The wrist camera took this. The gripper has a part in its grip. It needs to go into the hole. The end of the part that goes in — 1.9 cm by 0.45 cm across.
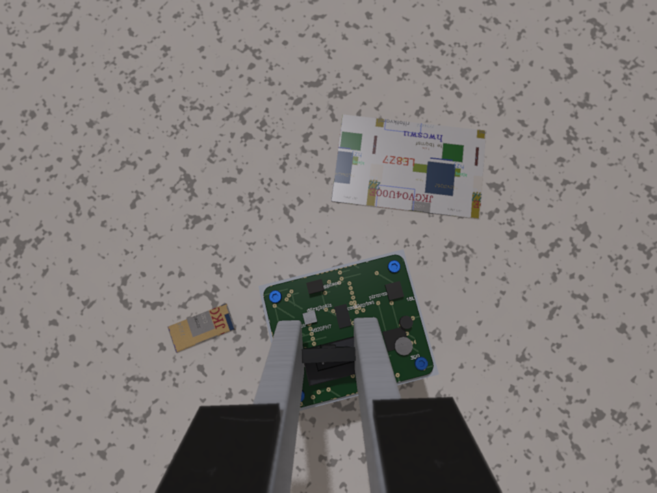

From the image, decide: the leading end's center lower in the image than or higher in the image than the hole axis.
higher
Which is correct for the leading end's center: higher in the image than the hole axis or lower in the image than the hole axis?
higher
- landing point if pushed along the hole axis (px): (325, 352)
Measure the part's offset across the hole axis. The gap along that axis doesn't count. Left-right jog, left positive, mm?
-5.8 mm
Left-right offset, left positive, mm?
5.8 mm
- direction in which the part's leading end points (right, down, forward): [-0.08, 0.18, 0.98]
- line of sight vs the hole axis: 4.7°
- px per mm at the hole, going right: 2.4
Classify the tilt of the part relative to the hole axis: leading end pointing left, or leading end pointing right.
left
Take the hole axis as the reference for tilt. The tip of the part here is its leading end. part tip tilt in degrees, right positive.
-5.7
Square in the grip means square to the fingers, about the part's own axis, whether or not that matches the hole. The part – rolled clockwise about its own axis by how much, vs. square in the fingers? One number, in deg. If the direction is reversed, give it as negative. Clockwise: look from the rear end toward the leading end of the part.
0.0
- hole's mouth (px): (339, 359)
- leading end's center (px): (325, 352)
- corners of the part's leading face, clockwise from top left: (302, 348), (347, 346), (347, 357), (302, 359)
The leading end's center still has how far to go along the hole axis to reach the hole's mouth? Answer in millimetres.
Can't tell exactly when looking along the axis: about 0 to 18 mm. A look from the side would help.
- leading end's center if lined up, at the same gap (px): (339, 359)
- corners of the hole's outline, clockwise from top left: (314, 359), (360, 347), (363, 359), (317, 371)
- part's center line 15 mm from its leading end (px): (328, 354)
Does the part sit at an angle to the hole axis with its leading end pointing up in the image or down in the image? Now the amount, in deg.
down, 1.0°
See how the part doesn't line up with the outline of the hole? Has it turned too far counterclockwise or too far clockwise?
clockwise
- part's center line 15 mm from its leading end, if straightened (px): (324, 355)
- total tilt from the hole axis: 5.8°
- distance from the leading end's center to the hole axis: 6.5 mm
